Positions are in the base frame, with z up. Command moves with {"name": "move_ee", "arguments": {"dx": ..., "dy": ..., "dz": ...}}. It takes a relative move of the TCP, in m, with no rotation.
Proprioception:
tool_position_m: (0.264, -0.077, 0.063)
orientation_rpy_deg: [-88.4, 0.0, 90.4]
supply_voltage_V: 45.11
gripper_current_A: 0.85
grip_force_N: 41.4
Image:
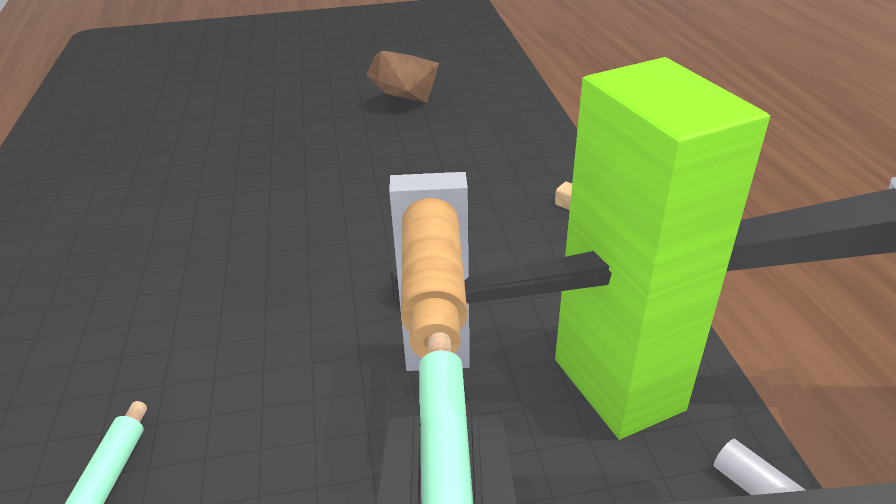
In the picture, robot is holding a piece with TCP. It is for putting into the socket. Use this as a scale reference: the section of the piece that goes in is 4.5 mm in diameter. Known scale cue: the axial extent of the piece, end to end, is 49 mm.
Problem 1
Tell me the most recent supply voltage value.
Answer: 45.11 V

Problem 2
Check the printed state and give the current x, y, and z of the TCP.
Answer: (0.264, -0.077, 0.063)
